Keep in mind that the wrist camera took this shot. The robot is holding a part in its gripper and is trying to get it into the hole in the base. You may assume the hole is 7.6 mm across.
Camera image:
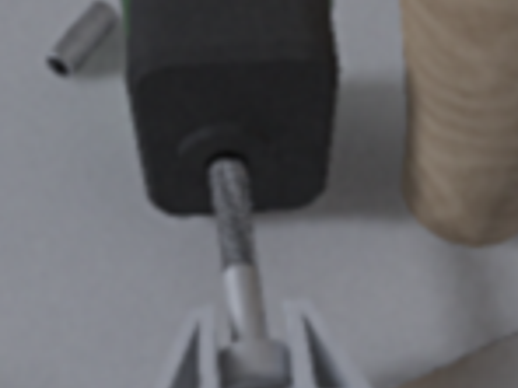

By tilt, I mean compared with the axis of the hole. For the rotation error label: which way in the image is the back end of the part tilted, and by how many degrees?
Right, 3°

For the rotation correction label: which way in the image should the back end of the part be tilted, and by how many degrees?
Left, 3°

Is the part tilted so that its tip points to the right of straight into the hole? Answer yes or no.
no
